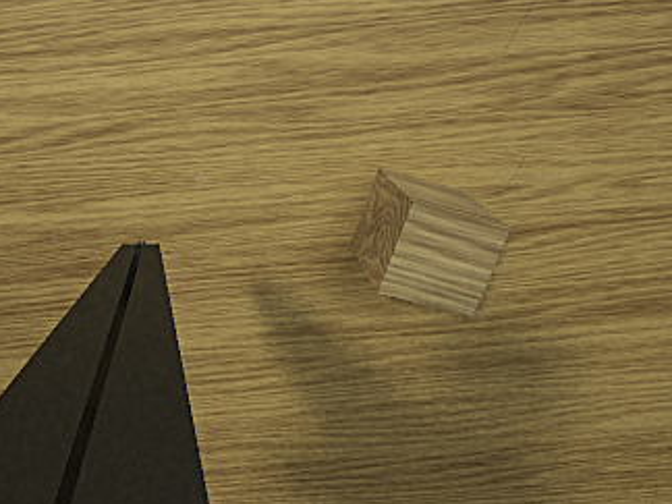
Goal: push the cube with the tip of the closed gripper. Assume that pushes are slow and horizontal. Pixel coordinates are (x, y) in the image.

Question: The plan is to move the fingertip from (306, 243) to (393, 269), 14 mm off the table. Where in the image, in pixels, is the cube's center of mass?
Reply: (422, 237)

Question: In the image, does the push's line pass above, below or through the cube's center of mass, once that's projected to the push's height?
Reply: Below it

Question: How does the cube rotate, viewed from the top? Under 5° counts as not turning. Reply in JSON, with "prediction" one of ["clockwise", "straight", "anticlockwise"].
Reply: {"prediction": "anticlockwise"}
